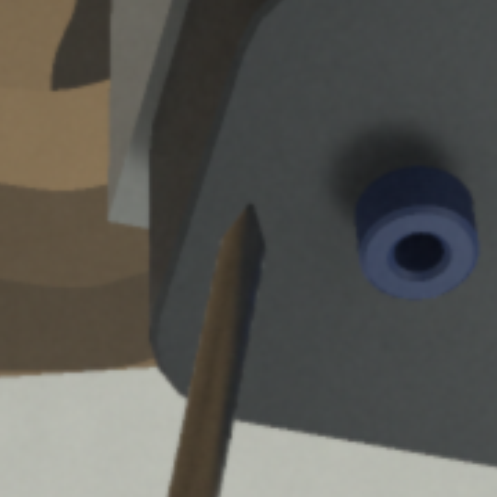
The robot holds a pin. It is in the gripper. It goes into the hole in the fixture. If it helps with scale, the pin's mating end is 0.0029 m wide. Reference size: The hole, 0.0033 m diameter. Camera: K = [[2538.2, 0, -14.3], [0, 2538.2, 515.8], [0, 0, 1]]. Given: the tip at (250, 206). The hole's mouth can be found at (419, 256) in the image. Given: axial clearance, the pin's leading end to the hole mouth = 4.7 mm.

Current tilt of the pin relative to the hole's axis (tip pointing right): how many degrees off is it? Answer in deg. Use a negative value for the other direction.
8
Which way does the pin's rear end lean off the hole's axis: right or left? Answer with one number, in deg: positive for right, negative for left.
-8
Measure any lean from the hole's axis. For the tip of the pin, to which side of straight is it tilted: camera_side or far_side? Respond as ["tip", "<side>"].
["tip", "far_side"]
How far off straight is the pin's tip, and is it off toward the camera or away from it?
2°, away from the camera
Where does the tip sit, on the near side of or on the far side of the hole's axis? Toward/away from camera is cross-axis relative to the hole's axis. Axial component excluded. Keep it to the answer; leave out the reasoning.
near side
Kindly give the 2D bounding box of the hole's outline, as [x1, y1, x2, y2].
[394, 237, 444, 276]
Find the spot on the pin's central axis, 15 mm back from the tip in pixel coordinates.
(221, 357)
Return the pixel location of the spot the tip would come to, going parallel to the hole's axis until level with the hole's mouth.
(248, 162)
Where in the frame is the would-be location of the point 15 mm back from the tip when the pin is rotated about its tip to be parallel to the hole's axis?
(258, 360)
